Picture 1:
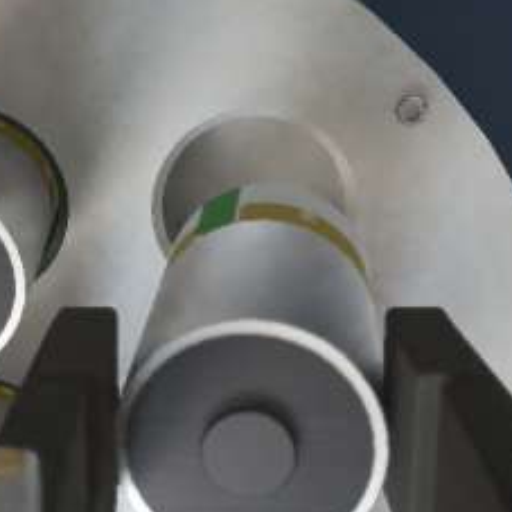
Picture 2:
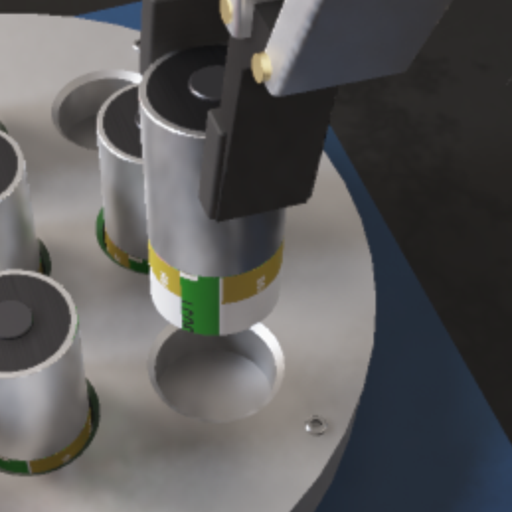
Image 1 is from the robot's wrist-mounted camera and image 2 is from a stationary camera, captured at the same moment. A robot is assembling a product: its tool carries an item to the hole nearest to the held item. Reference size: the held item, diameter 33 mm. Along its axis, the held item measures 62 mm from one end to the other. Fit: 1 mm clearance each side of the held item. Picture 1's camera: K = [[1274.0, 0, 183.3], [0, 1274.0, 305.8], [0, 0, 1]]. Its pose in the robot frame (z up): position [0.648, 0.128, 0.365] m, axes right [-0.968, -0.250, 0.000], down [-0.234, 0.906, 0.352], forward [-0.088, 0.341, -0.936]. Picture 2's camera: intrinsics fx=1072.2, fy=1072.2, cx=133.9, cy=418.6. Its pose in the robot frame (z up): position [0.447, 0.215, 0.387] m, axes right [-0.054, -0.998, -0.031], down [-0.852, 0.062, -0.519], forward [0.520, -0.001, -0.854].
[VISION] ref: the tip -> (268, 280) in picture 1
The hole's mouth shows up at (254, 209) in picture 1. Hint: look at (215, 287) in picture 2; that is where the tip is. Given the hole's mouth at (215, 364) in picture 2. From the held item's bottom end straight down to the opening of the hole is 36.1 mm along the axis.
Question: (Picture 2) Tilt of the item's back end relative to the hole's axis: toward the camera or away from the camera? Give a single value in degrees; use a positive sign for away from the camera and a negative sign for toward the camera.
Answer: 5
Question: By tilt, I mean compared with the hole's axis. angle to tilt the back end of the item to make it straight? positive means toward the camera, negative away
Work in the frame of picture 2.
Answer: +5°
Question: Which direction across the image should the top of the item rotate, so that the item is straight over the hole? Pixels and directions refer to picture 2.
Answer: Right
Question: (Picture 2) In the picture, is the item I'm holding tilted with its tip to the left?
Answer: No
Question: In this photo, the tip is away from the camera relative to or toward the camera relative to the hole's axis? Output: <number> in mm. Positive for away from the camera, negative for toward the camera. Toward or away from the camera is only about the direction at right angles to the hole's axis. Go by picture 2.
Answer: -0.9
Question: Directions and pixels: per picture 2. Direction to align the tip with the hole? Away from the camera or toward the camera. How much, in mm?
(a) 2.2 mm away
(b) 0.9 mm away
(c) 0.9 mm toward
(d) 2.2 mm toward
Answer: b
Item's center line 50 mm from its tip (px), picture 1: (253, 411)
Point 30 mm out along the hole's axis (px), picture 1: (263, 260)
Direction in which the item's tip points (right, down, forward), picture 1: [0.10, -0.35, 0.93]
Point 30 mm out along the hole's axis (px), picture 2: (219, 299)
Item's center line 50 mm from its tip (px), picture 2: (216, 129)
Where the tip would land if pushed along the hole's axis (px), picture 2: (211, 366)
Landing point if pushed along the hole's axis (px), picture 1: (256, 217)
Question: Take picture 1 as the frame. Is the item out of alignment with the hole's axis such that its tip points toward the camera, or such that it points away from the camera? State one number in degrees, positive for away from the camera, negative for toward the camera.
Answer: 1
